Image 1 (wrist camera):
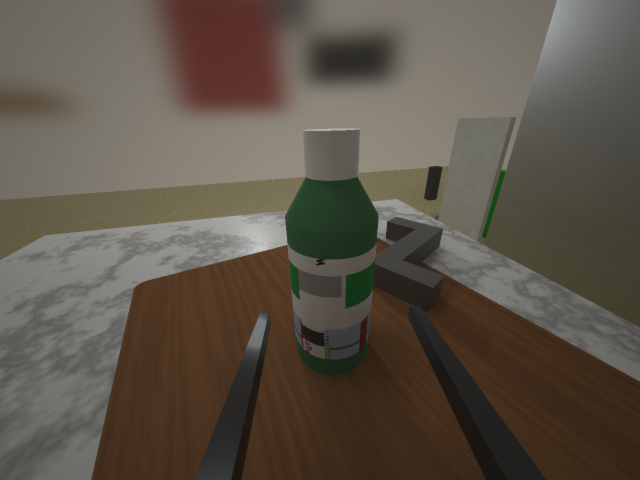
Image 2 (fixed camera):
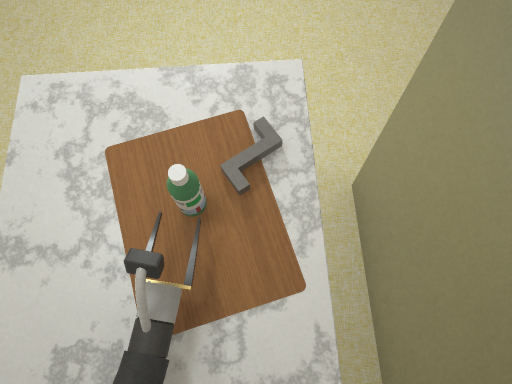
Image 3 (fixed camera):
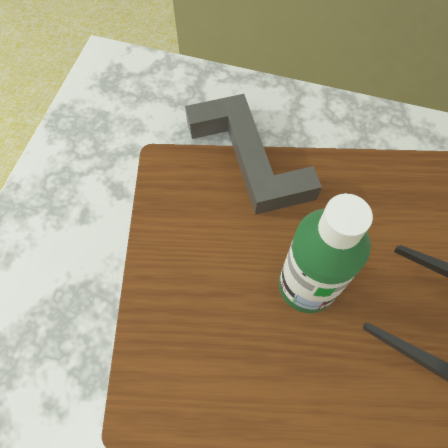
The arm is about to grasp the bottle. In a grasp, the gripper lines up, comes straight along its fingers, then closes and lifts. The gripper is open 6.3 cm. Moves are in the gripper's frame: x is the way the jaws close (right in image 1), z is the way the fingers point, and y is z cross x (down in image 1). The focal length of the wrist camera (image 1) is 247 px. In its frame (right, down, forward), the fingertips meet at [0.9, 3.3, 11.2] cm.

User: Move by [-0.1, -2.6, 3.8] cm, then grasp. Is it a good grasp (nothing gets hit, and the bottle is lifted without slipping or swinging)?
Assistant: Yes

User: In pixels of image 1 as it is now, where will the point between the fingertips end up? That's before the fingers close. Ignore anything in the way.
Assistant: [332, 227]

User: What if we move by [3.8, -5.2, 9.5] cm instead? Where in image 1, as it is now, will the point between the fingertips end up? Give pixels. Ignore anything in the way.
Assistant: [380, 161]

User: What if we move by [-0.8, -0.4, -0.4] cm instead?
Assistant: [322, 313]
